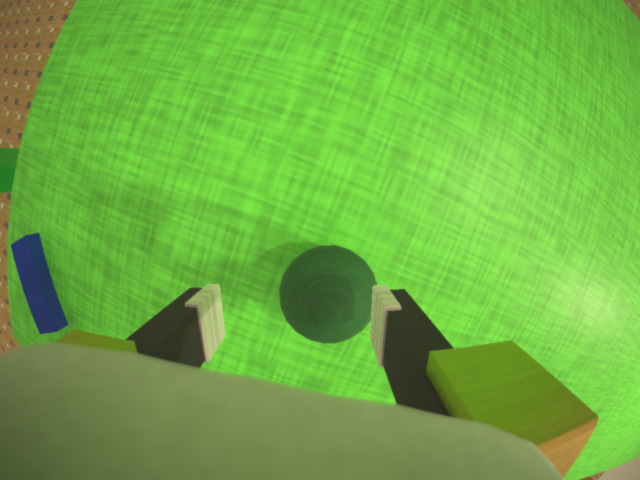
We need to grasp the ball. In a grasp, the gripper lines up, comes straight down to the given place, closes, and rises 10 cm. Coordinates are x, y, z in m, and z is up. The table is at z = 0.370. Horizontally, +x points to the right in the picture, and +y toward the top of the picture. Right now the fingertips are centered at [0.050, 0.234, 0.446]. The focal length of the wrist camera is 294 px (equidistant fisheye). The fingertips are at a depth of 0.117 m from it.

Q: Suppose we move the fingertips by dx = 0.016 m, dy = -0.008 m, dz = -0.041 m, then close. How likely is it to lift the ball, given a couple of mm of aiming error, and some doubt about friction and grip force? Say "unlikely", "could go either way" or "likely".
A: likely

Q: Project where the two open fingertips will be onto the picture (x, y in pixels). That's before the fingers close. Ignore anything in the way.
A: [274, 296] and [385, 296]

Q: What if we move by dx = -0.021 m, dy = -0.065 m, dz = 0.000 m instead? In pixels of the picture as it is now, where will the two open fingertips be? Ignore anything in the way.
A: [202, 417] and [319, 427]

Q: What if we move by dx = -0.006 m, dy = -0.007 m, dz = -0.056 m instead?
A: [242, 285] and [345, 286]
